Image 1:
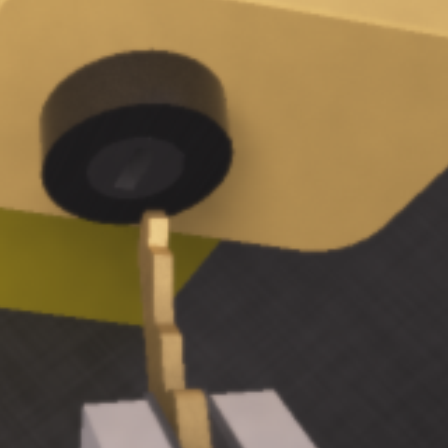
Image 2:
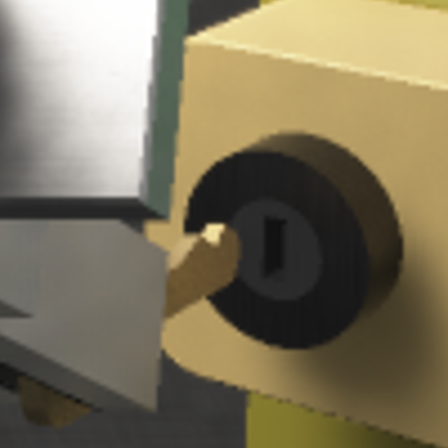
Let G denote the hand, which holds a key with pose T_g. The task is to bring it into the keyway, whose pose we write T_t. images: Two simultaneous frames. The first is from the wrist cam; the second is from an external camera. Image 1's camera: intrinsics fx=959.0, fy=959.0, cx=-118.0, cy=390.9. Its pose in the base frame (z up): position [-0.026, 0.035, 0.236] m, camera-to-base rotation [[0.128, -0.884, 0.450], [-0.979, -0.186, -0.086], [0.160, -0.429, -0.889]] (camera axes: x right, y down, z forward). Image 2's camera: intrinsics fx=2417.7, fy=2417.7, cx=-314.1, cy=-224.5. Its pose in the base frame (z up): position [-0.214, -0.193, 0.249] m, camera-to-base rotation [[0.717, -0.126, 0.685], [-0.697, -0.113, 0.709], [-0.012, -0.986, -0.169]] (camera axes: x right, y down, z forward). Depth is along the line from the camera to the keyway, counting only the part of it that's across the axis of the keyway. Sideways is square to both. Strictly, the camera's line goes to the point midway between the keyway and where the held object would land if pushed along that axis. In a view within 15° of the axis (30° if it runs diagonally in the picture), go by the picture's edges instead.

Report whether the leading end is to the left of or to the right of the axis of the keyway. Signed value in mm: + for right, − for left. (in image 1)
1.9

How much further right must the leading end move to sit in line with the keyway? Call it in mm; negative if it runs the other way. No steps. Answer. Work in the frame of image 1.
-1.9

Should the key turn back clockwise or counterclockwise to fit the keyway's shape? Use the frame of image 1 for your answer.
clockwise

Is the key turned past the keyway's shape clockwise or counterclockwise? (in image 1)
counterclockwise

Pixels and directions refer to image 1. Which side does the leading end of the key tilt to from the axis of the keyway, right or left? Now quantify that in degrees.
0°

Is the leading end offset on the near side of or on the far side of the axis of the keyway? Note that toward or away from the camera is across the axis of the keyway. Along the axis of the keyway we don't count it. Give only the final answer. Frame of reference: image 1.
Near side
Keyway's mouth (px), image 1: (135, 169)
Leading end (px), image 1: (152, 217)
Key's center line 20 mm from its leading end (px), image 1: (162, 333)
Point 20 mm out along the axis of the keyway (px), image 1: (143, 274)
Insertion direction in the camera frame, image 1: [0.05, -0.90, 0.44]
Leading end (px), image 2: (230, 243)
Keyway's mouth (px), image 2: (274, 249)
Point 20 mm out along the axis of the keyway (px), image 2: (205, 290)
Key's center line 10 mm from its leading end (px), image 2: (194, 263)
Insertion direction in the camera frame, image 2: [0.66, -0.13, 0.74]
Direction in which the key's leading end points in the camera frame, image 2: [0.66, -0.13, 0.74]
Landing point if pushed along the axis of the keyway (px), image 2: (274, 218)
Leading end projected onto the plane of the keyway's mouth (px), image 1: (146, 150)

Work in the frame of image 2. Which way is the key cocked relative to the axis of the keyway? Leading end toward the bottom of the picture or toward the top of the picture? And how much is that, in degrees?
0°
